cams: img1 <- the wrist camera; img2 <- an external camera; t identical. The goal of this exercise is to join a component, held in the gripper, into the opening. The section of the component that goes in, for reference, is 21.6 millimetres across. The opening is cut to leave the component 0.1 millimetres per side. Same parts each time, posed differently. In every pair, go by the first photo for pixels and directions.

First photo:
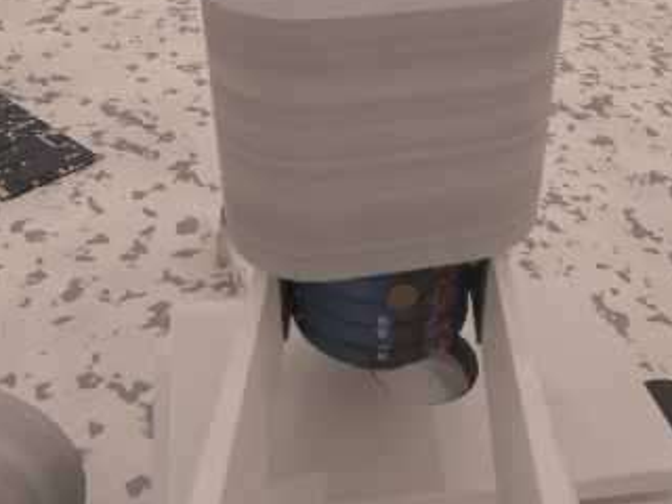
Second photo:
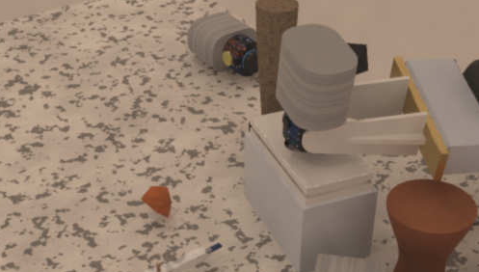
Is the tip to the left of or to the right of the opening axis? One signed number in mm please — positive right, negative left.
-9.7
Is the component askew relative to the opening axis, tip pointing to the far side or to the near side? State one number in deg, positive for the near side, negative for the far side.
-3
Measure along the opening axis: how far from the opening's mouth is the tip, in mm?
6.9 mm

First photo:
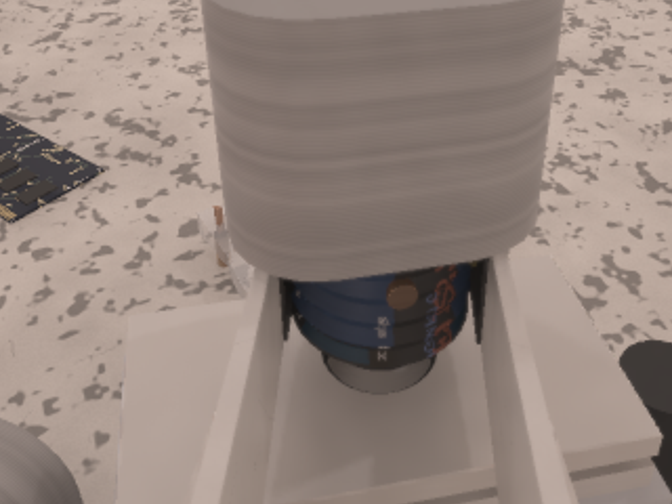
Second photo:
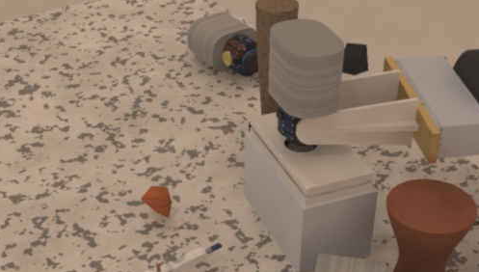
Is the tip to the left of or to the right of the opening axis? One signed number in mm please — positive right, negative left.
0.0
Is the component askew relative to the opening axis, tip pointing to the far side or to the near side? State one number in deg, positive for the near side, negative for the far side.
0
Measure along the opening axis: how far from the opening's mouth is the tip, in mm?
4.4 mm

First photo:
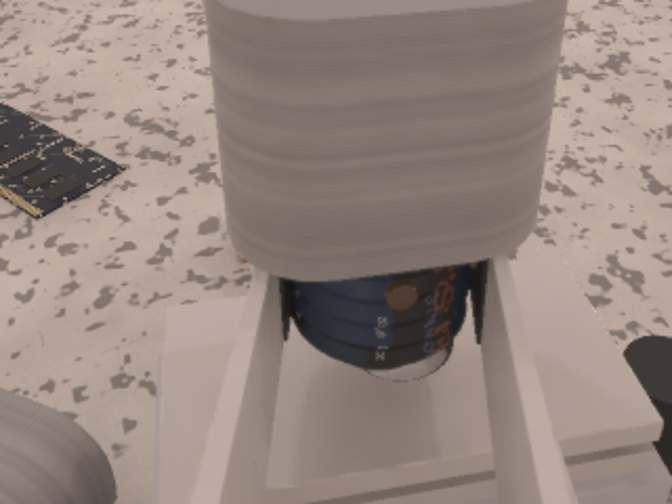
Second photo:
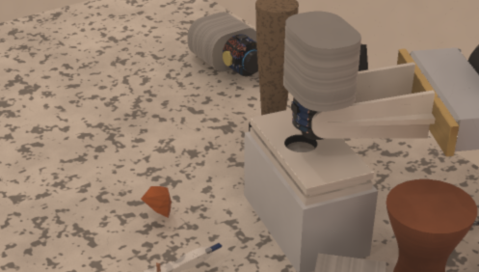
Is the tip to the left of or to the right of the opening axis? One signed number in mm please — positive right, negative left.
-4.5
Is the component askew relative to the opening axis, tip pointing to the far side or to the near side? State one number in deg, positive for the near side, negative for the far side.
0
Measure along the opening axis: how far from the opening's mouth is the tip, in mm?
11.4 mm

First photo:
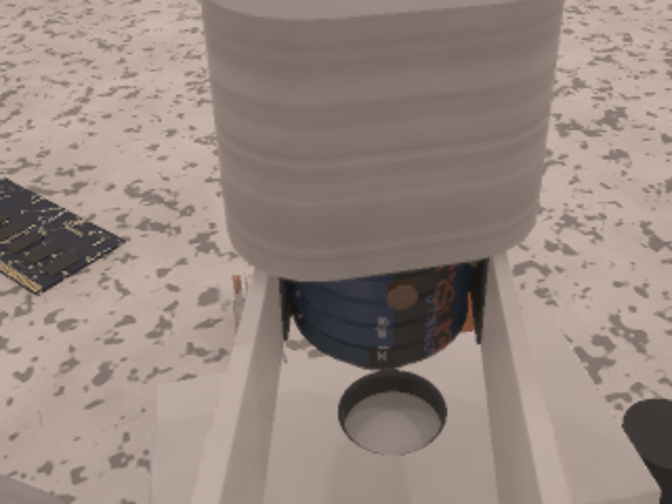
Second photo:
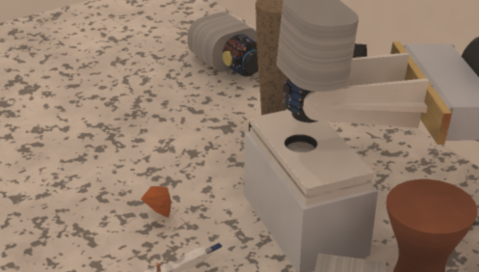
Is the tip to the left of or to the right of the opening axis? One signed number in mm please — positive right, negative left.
-2.3
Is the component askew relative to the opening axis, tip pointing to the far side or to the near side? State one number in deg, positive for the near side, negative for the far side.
-4
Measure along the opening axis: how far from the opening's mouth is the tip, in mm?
24.2 mm

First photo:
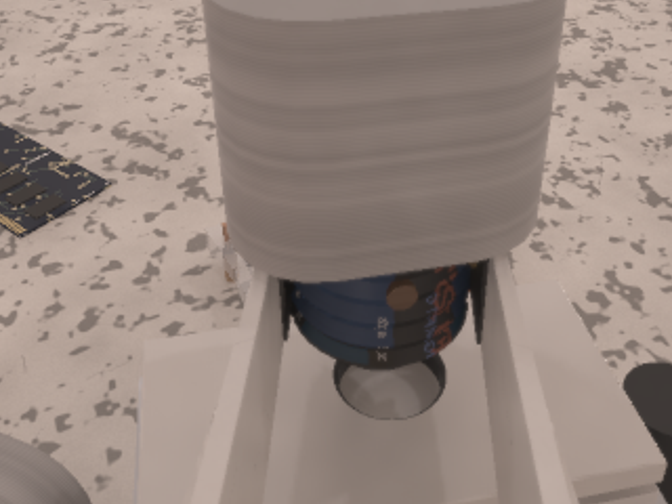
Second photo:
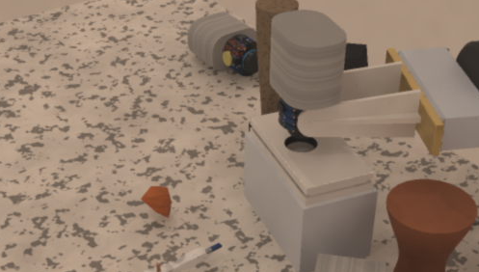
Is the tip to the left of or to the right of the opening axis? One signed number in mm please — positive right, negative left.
-2.4
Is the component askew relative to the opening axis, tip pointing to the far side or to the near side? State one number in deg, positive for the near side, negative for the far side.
0
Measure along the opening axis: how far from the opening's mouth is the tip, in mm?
12.0 mm
